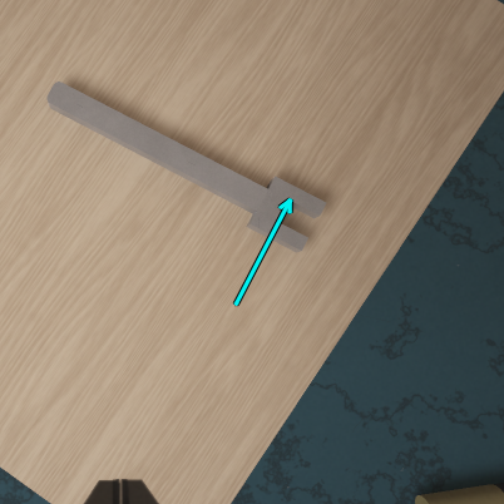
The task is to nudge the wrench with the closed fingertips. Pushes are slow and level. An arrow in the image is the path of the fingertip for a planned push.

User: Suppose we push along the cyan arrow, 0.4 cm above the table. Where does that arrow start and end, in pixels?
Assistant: From [236, 303] to [289, 200]

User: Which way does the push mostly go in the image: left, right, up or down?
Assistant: up

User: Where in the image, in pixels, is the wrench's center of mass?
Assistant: [191, 166]

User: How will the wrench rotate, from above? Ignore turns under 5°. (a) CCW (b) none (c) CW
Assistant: a
